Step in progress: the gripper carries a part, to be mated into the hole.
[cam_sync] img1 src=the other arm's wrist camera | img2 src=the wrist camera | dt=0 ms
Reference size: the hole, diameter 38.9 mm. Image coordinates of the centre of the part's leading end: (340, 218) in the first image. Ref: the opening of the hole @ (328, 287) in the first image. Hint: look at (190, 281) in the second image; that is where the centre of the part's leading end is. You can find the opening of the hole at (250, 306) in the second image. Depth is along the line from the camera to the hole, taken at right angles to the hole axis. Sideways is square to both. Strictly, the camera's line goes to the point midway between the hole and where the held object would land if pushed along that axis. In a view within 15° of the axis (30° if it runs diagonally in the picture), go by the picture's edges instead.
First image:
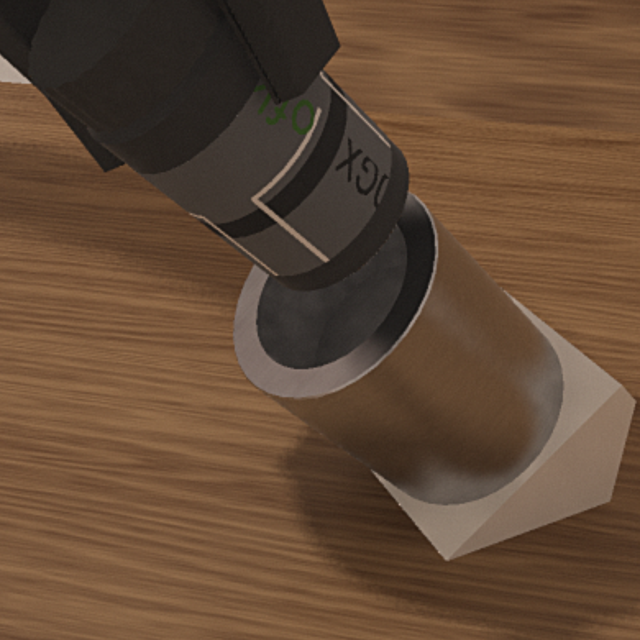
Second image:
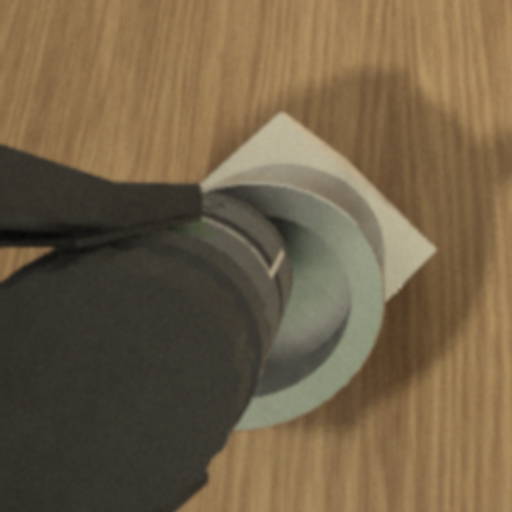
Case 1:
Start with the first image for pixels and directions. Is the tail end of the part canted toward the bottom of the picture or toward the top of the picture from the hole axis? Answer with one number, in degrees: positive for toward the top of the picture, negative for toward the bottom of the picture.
-2
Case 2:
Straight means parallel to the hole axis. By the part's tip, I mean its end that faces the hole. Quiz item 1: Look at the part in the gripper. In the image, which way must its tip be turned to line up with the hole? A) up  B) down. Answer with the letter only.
B
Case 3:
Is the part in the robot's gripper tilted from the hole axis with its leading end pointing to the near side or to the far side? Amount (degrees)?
near side, 1°
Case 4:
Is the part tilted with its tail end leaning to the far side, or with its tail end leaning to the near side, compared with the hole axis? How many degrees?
far side, 1°
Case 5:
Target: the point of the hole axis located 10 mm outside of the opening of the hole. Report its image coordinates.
(300, 263)
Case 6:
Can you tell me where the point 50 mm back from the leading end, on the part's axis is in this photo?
(170, 65)
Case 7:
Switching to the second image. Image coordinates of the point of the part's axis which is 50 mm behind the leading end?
(121, 359)
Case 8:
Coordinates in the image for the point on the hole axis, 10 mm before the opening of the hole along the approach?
(244, 317)
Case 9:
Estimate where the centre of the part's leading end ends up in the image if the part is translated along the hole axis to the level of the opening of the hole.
(200, 272)
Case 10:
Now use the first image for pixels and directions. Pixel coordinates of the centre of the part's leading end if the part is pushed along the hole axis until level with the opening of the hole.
(365, 243)
